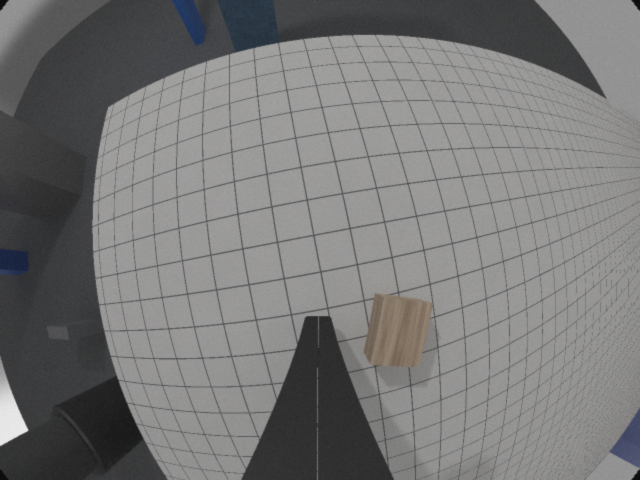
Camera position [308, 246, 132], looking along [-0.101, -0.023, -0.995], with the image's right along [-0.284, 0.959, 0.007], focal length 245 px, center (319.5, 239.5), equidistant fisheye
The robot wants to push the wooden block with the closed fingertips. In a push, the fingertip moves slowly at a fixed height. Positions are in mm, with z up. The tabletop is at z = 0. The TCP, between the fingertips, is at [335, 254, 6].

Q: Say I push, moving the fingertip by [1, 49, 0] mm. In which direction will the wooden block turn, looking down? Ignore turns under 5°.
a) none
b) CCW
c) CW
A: b

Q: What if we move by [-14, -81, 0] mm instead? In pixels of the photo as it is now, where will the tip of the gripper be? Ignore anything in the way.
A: [188, 248]

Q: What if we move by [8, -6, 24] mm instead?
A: [300, 344]

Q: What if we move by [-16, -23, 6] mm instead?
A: [281, 276]

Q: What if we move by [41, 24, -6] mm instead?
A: [337, 391]

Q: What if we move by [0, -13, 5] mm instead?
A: [293, 314]
